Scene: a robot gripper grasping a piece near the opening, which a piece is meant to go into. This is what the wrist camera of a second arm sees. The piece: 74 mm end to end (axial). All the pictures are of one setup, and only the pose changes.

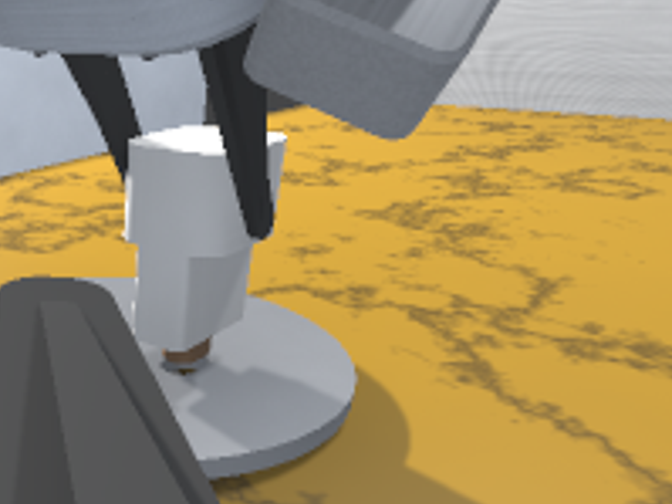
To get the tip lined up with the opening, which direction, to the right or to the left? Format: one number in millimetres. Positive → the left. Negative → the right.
0
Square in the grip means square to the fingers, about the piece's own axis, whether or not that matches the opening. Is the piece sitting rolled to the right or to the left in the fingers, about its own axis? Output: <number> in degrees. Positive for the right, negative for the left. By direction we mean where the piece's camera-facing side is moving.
0
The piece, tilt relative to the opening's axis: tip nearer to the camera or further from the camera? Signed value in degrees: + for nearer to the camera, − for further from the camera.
0
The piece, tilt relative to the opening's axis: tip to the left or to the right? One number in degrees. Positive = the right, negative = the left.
0
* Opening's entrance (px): (185, 362)
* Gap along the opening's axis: 4 mm

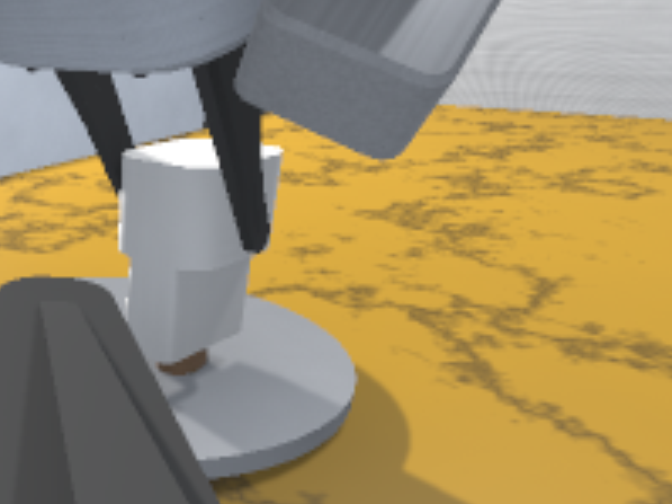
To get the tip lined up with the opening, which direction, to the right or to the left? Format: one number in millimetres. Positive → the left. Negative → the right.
-1
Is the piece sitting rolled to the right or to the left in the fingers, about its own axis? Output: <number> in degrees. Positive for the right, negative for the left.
-5
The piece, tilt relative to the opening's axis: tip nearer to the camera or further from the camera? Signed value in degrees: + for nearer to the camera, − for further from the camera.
0
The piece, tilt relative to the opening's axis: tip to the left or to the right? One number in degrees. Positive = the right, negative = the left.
0
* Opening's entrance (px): (185, 362)
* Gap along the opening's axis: 0 mm

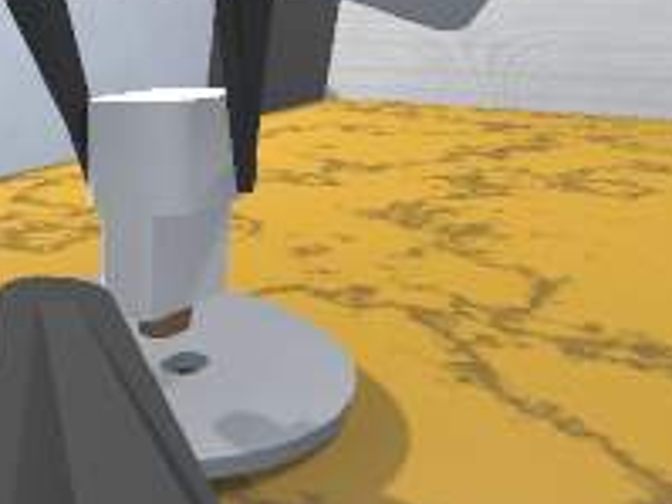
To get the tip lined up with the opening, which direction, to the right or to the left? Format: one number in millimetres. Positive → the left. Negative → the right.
-8
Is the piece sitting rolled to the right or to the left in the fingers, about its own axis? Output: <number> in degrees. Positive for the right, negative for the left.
-20
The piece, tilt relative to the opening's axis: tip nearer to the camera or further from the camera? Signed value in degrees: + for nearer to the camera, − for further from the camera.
2
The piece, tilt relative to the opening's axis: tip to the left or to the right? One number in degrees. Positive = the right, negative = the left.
3
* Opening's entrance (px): (185, 362)
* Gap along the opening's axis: 18 mm

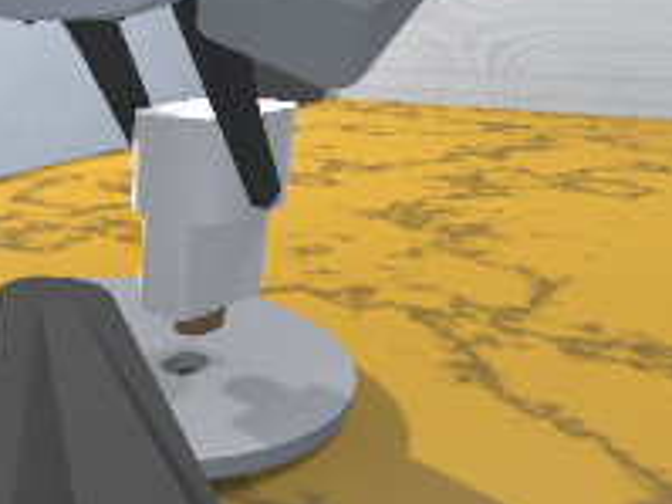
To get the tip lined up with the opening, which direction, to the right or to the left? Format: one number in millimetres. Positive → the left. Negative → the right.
3
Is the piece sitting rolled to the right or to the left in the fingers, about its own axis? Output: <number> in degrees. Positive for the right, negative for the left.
0
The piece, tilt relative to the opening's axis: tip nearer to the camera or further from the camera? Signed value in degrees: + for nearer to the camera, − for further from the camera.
0
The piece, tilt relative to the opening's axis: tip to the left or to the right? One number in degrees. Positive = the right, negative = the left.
2
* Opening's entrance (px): (185, 362)
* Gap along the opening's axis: 12 mm

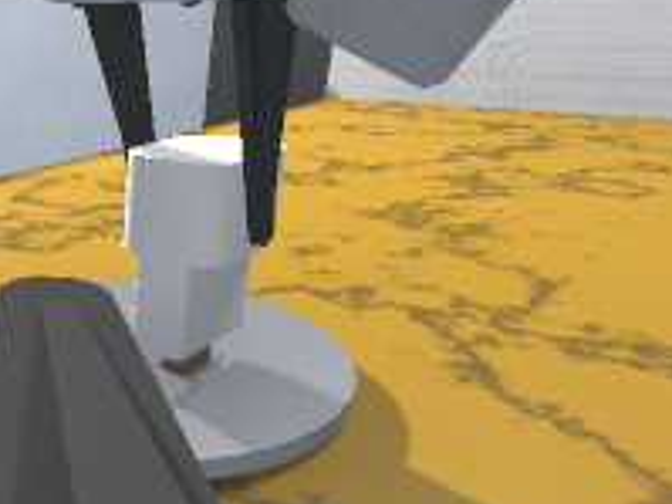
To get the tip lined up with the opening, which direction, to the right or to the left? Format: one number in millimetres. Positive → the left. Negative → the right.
0
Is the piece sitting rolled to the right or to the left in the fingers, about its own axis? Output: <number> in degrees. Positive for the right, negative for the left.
0
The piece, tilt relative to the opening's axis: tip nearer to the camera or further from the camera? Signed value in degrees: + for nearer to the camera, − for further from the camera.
0
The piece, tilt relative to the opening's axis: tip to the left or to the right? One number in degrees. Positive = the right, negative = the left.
0
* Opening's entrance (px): (185, 362)
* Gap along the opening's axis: 1 mm

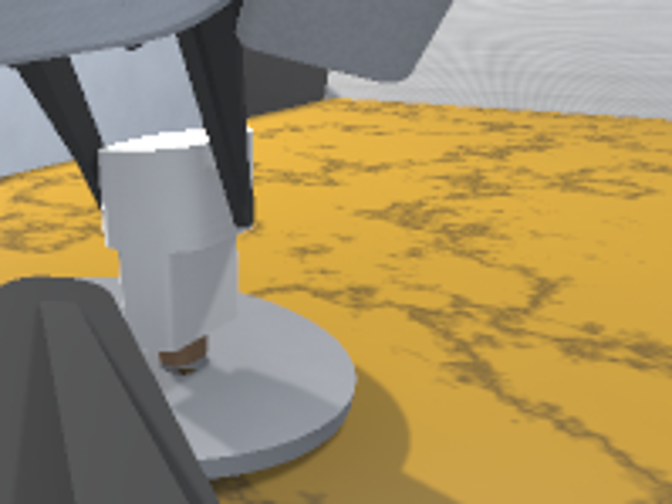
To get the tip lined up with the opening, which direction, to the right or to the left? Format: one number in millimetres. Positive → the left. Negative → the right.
-1
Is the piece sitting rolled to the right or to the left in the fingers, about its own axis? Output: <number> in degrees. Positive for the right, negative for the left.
-10
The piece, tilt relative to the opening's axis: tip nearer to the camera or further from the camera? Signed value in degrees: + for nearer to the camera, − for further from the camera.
4
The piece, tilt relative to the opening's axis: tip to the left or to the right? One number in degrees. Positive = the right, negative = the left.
7
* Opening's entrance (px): (185, 362)
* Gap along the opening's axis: 4 mm

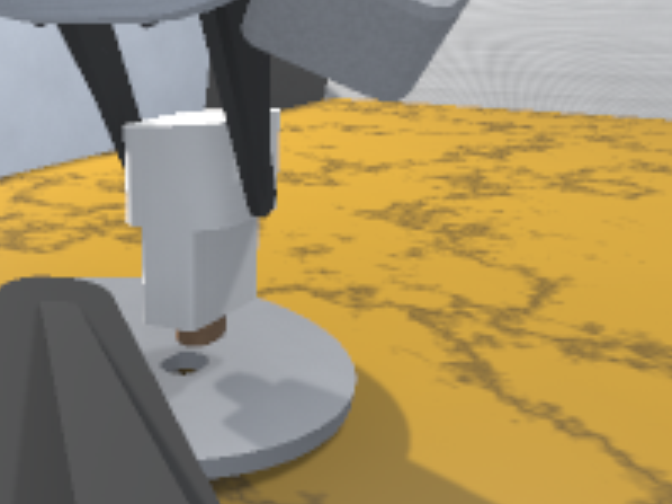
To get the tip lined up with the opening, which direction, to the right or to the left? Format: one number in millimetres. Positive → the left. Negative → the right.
4
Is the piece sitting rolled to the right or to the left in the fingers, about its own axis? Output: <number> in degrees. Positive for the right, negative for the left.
0
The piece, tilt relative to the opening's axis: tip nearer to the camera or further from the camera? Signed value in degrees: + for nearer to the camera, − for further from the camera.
3
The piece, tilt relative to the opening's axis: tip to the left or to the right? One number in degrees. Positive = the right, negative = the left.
5
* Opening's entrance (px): (185, 362)
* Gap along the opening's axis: 10 mm

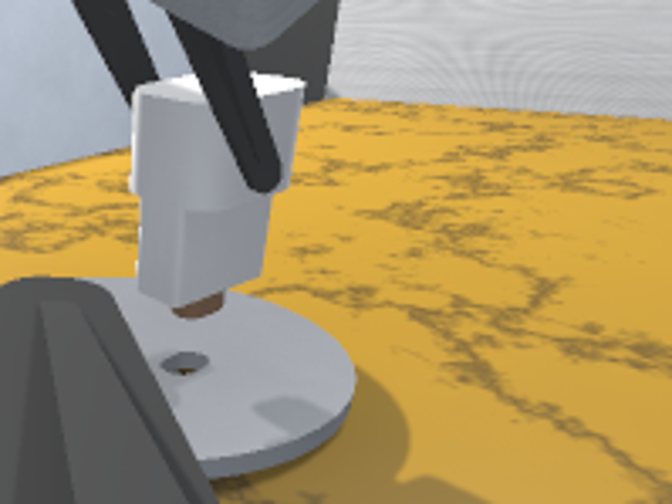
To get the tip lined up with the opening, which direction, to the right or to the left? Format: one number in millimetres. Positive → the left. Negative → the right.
2
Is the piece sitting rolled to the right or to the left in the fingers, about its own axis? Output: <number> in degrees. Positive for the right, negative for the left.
10
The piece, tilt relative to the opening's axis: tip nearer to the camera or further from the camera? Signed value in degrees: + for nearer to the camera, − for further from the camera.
-4
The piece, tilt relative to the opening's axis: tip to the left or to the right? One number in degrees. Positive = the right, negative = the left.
0
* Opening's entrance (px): (185, 362)
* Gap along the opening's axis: 19 mm
